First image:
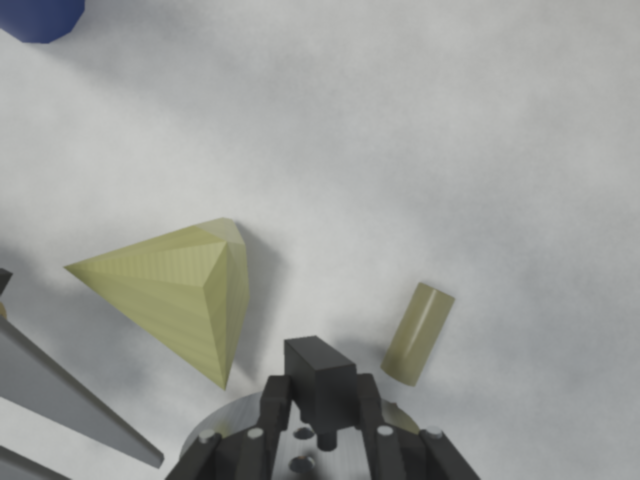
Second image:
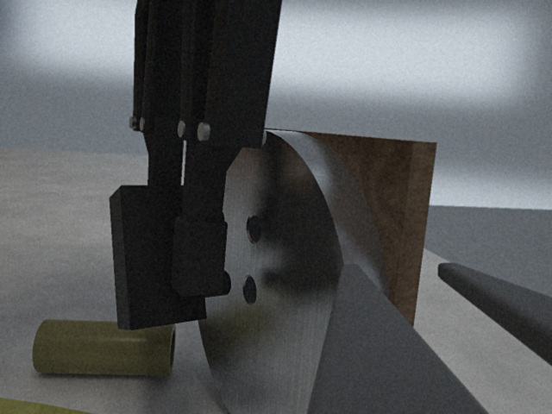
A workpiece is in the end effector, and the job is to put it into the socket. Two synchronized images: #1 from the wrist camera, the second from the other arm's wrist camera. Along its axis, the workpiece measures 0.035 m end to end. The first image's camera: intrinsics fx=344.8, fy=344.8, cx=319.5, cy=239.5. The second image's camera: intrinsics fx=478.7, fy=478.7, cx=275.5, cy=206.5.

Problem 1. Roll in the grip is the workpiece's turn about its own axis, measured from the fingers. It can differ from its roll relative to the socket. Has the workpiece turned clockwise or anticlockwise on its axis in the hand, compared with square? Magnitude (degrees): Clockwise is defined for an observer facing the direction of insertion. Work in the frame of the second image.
Anticlockwise, 21°
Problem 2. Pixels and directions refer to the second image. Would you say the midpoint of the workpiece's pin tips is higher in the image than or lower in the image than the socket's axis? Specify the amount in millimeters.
Higher, 4 mm
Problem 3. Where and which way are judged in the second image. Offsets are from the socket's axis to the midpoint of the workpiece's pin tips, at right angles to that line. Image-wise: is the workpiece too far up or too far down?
Too far up
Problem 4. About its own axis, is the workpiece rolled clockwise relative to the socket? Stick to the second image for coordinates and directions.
No
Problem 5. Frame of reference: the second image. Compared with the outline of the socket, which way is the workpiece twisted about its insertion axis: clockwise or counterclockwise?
It's twisted counterclockwise.
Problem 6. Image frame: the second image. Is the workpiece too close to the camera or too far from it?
Too far
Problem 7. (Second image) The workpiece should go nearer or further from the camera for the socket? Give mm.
Nearer, 6 mm.
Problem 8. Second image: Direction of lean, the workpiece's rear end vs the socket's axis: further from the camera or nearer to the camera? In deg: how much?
0°
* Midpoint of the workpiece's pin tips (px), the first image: [317, 432]
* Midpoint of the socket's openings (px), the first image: [302, 447]
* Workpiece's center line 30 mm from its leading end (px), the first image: [316, 362]
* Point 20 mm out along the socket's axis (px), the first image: [301, 401]
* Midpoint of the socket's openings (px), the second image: [251, 259]
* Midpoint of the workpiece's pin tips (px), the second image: [223, 250]
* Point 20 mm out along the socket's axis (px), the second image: [196, 264]
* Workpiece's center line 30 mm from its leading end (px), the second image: [136, 257]
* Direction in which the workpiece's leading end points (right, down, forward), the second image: [0.86, -0.02, 0.51]
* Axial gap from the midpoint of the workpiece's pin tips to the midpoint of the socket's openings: 8 mm
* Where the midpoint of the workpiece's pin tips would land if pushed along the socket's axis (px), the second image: [243, 249]
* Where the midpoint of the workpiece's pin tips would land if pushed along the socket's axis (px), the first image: [317, 450]
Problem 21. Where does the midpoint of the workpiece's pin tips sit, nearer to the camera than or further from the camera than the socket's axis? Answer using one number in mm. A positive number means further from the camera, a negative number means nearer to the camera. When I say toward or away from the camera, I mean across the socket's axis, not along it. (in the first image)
-2
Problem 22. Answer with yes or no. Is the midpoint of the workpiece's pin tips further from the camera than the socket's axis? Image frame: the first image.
No
